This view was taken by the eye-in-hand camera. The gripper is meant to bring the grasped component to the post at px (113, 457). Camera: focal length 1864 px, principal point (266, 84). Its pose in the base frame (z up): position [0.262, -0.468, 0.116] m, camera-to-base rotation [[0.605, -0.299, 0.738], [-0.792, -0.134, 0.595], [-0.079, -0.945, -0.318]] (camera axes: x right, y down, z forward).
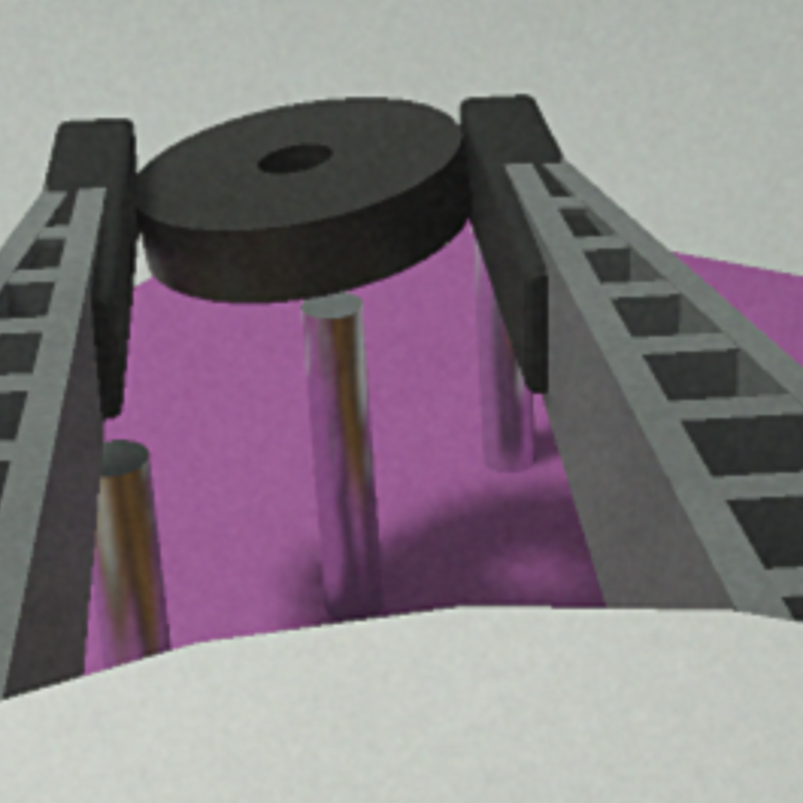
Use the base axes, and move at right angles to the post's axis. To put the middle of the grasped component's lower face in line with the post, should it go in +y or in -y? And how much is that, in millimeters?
+y, 3 mm

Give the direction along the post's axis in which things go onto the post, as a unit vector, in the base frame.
[0.00, 0.00, -1.00]

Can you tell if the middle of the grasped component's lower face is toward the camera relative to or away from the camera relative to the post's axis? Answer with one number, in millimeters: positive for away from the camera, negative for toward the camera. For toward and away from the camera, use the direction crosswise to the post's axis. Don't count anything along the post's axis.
+18

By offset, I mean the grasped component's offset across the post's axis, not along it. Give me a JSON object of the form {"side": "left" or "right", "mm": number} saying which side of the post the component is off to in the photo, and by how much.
{"side": "right", "mm": 20}

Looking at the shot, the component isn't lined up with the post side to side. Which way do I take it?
Left

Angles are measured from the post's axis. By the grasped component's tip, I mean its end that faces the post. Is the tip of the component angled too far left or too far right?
Too far right

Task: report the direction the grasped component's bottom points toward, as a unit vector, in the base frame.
[0.06, -0.09, -0.99]

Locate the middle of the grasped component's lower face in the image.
(309, 229)

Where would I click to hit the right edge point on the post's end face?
(149, 454)

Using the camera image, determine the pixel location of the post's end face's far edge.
(113, 440)

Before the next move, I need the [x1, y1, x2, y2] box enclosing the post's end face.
[77, 439, 149, 476]

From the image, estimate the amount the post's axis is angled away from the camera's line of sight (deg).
61°

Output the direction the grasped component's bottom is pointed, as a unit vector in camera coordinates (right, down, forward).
[0.19, 0.93, 0.31]

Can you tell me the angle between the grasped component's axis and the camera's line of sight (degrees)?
67°

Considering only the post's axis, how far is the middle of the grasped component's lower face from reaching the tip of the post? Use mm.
12 mm

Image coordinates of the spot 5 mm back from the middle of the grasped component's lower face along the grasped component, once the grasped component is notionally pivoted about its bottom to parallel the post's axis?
(305, 180)

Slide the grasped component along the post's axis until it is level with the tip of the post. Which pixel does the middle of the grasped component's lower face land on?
(317, 341)
